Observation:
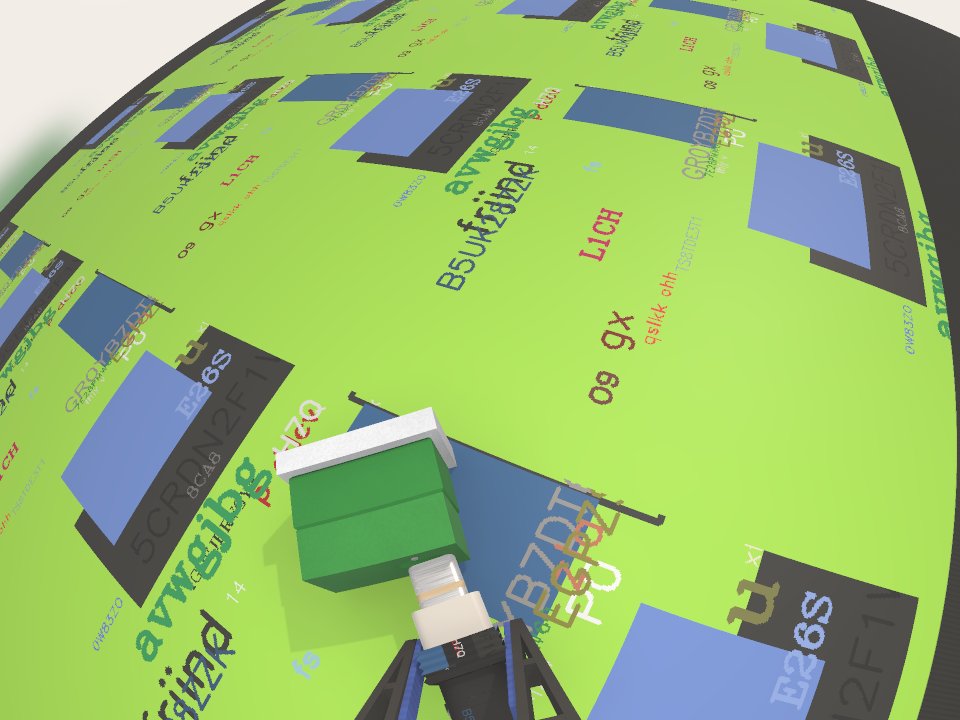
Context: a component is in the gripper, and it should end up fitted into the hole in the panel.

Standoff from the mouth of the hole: 0.8 mm
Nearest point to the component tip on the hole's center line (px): [420, 564]

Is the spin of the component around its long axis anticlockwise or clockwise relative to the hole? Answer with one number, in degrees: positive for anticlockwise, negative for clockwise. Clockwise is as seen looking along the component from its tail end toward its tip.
-6
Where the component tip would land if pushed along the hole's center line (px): [430, 559]

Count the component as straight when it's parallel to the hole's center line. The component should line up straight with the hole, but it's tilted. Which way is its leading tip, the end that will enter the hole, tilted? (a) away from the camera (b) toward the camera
a

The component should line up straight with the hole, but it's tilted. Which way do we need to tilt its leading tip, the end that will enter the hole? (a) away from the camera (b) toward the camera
b
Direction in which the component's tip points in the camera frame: [-0.34, -0.73, 0.59]
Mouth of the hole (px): [419, 561]

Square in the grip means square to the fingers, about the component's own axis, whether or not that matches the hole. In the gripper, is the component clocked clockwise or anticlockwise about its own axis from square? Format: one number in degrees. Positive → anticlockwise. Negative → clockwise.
-5
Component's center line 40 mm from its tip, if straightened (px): [464, 692]

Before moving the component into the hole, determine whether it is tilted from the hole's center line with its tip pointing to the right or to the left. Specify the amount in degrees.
Left, 5°

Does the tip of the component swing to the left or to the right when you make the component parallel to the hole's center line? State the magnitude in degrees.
Right, 5°
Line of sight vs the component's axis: 74°
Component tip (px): [430, 562]
